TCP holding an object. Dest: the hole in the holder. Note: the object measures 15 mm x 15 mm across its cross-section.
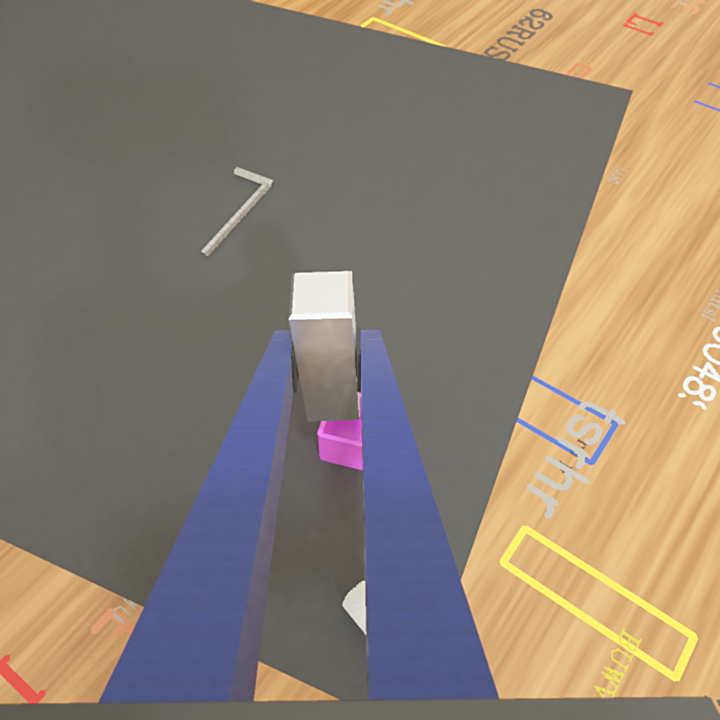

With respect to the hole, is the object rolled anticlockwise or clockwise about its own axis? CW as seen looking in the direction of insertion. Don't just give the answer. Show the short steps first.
Across its leading end, its midline runs from (311, 401) to (356, 400)
Matched to the hole, that would run from (312, 396) to (355, 405)
So it's rolled about 16° anticlockwise
Answer: anticlockwise

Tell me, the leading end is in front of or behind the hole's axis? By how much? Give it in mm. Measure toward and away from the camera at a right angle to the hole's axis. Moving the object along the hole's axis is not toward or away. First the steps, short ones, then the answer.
Leading end at (334, 400), hole at (353, 417)
Gap along the axis ≈ 12.3 mm
Pushed straight in, it lands at (335, 422)
Its miss has a component of 3.9 px toward the viewer
Scale that way ≈ 2.78 px/mm
Offset = 3.9 / 2.78 = 1.4 mm
Answer: in front, 1.4 mm

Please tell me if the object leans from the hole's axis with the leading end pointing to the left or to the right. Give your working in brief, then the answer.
Leading end at (334, 400)
30 mm back along its center line: (326, 337)
If it were straight, that would be at (330, 338)
The difference has a component of 4.6 px to the left
At about 3.83 px/mm, that's 4.6 / 3.83 = 1.2 mm
Its rear end leans asin(1.2 / 30) = 2° that way, so its leading end points to the right
Answer: right

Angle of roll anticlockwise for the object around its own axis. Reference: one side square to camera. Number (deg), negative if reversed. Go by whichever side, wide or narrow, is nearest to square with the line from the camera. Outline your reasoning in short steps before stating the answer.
Across its leading end, its midline runs from (311, 401) to (356, 400)
Square to the camera, that would run from (311, 403) to (356, 398)
So it's rolled about 6° clockwise
Answer: -6

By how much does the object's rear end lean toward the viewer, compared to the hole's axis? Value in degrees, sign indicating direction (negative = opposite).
-1

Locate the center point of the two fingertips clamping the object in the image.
(328, 345)

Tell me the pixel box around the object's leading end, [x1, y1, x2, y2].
[310, 381, 356, 420]

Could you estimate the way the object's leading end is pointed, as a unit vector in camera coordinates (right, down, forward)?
[0.04, 0.60, 0.80]

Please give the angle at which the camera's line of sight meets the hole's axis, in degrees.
31°

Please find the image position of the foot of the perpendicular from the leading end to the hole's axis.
(353, 396)
